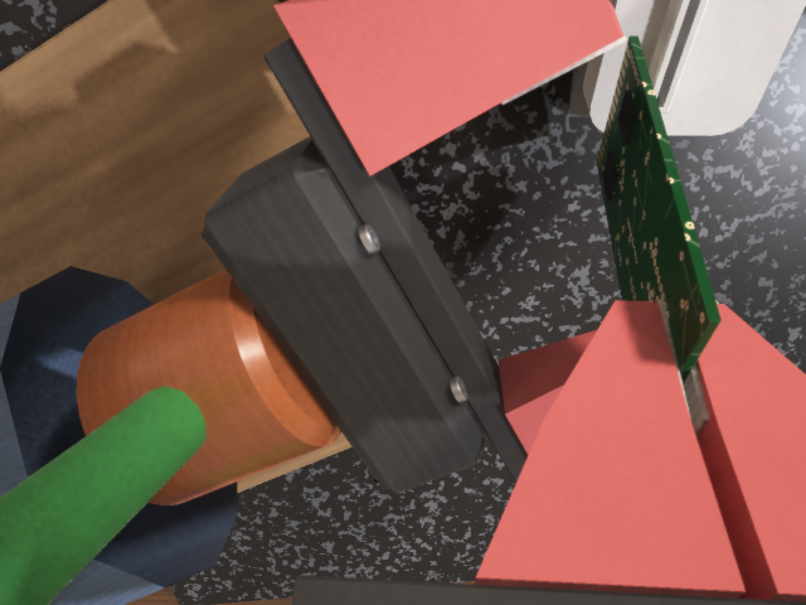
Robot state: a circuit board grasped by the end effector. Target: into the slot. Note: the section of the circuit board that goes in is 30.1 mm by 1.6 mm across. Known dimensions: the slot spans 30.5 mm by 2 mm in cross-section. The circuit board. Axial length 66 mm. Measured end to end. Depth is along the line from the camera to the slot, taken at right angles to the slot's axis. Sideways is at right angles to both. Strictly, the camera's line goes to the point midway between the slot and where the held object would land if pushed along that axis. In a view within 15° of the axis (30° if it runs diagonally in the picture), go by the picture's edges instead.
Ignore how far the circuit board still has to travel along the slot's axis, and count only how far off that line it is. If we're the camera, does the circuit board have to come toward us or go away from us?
toward us
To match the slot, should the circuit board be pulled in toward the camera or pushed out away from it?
Pulled in
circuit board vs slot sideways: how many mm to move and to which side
16 mm, right
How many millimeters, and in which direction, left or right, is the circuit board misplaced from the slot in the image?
16 mm, left
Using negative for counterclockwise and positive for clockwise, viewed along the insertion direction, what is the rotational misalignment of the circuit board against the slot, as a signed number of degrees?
-2°
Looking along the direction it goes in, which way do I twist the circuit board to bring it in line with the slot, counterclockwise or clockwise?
Twist it 2° clockwise.
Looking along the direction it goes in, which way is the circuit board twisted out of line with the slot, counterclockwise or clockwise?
It's twisted 2° counterclockwise out of line.
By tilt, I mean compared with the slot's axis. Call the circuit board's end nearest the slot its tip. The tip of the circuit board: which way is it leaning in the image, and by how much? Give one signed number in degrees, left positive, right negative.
-4°
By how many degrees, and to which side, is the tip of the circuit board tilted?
4° to the right
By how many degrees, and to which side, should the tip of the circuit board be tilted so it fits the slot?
4° to the left
